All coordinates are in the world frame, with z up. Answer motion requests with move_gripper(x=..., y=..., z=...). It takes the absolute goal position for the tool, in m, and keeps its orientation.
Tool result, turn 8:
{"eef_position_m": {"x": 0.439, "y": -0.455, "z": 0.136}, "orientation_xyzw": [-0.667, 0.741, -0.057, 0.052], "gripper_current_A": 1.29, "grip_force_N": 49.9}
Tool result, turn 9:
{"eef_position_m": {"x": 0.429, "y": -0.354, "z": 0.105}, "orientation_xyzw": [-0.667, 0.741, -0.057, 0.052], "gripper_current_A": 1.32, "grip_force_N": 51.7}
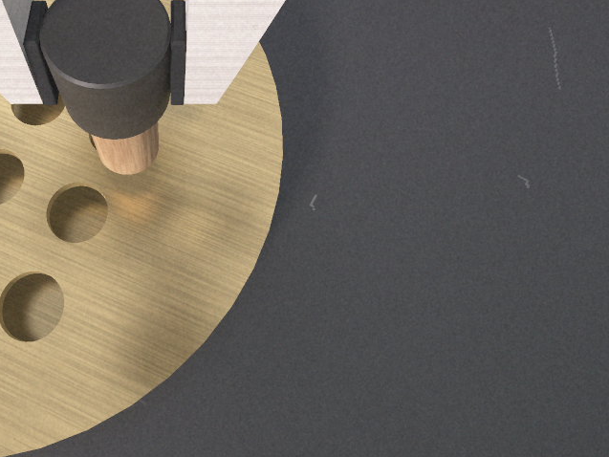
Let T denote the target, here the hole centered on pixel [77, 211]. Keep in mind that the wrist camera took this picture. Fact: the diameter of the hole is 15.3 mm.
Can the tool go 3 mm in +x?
move_gripper(x=0.432, y=-0.354, z=0.105)
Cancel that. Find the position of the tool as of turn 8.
{"x": 0.439, "y": -0.455, "z": 0.136}
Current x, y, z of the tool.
{"x": 0.429, "y": -0.354, "z": 0.105}
